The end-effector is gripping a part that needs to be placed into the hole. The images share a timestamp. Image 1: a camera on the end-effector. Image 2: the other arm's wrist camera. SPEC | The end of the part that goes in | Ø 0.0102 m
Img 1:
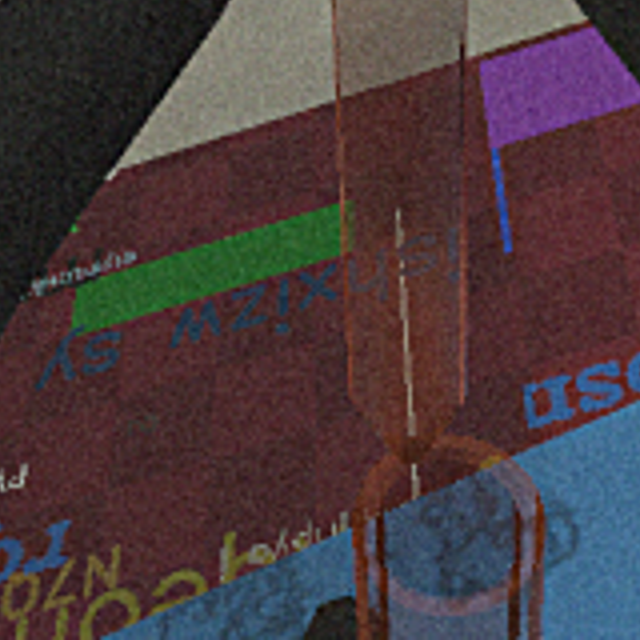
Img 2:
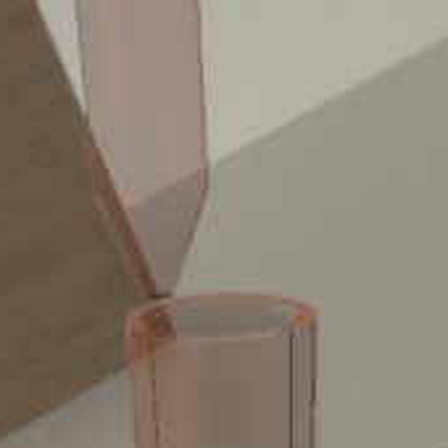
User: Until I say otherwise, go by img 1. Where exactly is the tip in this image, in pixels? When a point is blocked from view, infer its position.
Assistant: (409, 453)
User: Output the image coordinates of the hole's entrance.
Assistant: (448, 521)
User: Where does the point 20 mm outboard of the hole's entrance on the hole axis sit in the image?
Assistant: (447, 377)
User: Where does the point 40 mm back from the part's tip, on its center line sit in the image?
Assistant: (401, 121)
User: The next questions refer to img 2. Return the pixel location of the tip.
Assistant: (158, 296)
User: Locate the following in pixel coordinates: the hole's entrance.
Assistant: (220, 315)
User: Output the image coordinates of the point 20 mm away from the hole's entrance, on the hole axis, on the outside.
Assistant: (213, 65)
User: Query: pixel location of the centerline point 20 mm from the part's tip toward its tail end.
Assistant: (141, 52)
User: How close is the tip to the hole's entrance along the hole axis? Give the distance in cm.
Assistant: 0.09 cm
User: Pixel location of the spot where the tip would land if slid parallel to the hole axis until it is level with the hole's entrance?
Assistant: (159, 306)
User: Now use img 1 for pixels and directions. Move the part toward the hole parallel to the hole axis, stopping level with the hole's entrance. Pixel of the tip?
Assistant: (409, 459)
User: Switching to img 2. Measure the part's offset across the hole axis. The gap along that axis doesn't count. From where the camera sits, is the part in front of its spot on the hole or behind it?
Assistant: behind
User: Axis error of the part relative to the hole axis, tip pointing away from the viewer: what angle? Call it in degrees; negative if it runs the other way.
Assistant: -3
